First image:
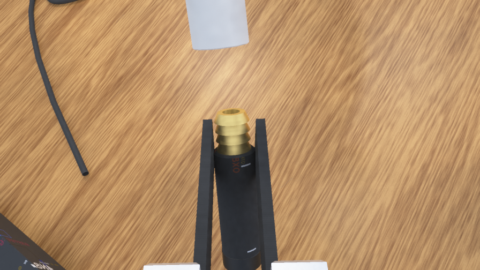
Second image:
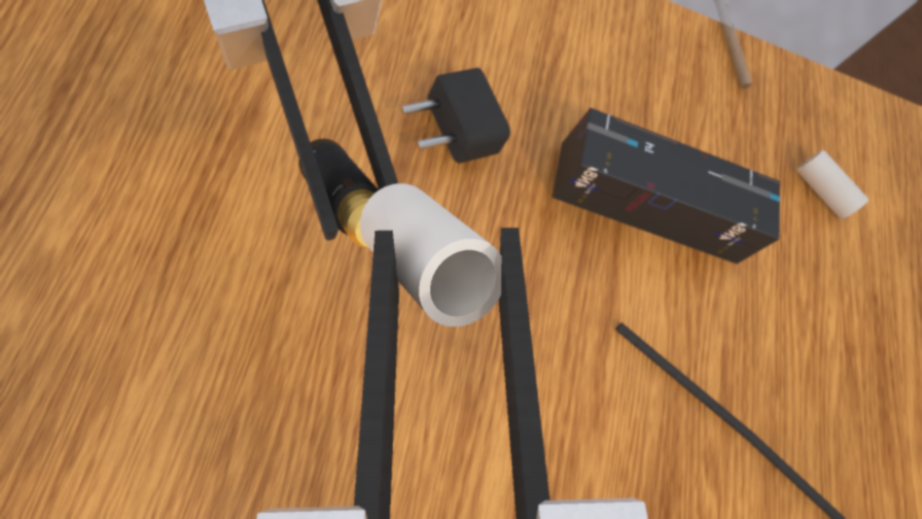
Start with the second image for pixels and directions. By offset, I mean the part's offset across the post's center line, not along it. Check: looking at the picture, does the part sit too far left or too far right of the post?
Too far left
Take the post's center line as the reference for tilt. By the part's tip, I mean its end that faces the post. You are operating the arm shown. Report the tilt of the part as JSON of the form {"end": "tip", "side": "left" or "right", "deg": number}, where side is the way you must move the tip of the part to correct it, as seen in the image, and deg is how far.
{"end": "tip", "side": "right", "deg": 2}
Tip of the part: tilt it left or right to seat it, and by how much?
Right by 2°
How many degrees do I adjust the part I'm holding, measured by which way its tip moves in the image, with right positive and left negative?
2°
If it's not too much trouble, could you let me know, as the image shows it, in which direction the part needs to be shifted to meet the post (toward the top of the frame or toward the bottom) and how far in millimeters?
Toward the bottom of the frame, 11.8 mm
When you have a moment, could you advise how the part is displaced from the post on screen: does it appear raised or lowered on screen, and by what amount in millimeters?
Raised, 11.8 mm
